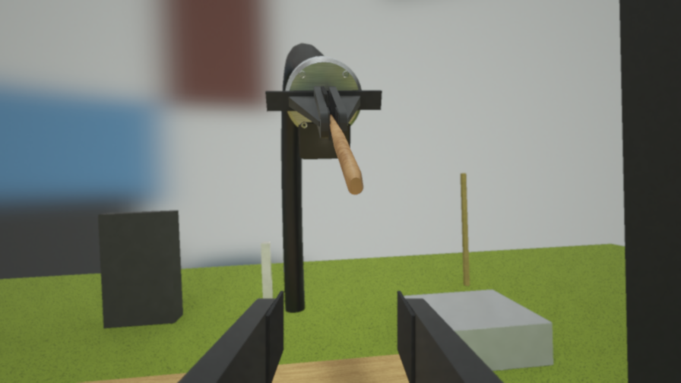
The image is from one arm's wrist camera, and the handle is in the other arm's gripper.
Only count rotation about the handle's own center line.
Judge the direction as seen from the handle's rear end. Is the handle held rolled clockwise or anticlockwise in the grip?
Clockwise
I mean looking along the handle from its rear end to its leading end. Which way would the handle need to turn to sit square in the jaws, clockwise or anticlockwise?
Anticlockwise
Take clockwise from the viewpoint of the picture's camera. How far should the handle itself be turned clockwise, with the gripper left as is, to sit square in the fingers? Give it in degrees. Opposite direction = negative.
10
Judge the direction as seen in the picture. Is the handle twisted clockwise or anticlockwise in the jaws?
Anticlockwise
